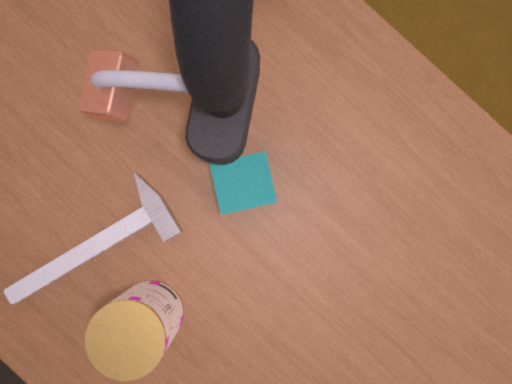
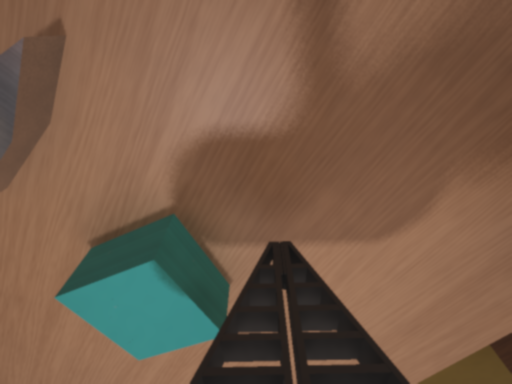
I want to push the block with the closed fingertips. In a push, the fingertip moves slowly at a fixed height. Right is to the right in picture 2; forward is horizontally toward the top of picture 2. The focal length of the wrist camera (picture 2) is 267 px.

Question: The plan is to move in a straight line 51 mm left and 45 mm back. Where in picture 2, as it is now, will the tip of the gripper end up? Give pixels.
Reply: (189, 306)

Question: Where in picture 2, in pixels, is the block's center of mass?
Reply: (155, 290)

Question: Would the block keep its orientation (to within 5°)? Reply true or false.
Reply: false

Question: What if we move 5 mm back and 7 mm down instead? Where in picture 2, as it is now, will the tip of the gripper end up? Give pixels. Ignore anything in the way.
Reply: (277, 246)

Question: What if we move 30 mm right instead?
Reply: (339, 249)

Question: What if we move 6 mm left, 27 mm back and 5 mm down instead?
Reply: (265, 279)

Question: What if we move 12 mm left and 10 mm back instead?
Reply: (255, 264)

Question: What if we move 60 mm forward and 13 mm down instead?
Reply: (283, 123)
